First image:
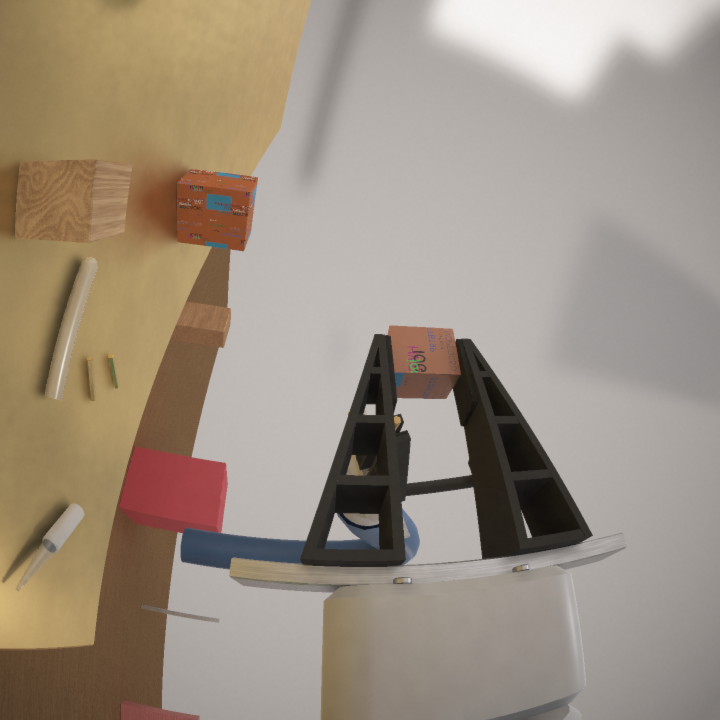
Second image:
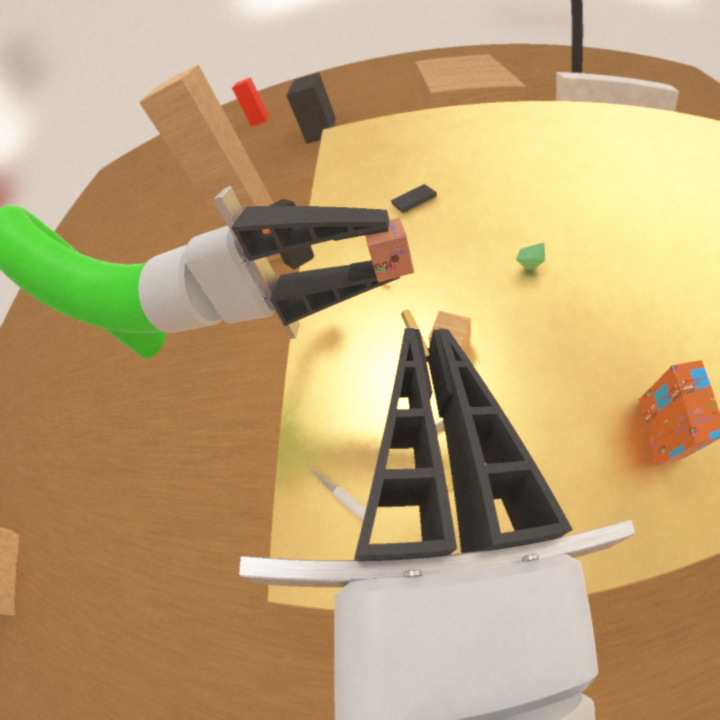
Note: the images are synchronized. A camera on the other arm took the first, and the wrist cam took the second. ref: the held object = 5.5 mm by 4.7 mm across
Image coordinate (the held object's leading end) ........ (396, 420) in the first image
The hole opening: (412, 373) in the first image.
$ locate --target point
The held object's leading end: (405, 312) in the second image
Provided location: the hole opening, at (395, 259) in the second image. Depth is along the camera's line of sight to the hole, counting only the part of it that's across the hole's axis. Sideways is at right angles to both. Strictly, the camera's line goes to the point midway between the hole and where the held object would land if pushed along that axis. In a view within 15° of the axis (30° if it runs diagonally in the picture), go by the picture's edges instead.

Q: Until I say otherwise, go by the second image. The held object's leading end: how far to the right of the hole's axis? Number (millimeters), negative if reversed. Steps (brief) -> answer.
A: Tip at (405, 312), hole at (395, 259)
Gap along the axis ≈ 48.8 mm
Pushed straight in, it lands at (391, 259)
Its miss has a component of 3.9 px to the left
Scale that way ≈ 1.71 px/mm
Offset = 3.9 / 1.71 = 2.3 mm
So: -2.3

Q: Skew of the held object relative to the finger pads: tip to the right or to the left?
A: Left

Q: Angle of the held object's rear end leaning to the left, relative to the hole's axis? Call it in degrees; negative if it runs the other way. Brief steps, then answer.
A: Tip at (405, 312)
30 mm back along its center line: (425, 356)
If it were straight, that would be at (417, 358)
The difference has a component of 8.3 px to the right
At about 2.35 px/mm, that's 8.3 / 2.35 = 3.5 mm
Its rear end leans asin(3.5 / 30) = 7° that way, so its tip points to the left
So: -7
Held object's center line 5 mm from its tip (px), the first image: (395, 422)
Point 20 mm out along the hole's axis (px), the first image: (405, 393)
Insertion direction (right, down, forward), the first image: [0.04, -0.53, -0.85]
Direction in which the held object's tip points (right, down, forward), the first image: [0.04, -0.43, -0.90]
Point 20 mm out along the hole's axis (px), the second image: (400, 278)
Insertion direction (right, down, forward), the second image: [-0.05, -0.74, 0.68]
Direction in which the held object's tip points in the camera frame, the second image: [-0.16, -0.71, 0.69]
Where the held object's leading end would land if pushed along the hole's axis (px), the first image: (413, 378)
